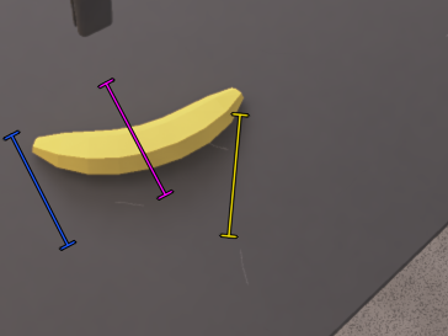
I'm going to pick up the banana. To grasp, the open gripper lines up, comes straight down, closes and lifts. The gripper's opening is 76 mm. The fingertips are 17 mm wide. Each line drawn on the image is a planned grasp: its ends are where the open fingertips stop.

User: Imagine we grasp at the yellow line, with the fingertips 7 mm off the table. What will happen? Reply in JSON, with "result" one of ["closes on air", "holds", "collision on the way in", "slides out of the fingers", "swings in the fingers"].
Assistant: {"result": "collision on the way in"}
